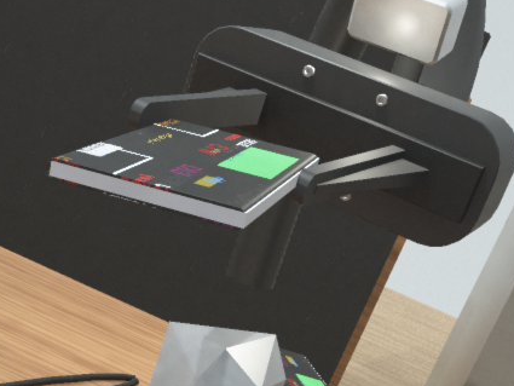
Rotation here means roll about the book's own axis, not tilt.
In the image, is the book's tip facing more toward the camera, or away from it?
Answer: toward

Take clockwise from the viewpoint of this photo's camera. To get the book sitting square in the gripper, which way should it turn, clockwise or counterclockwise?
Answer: clockwise
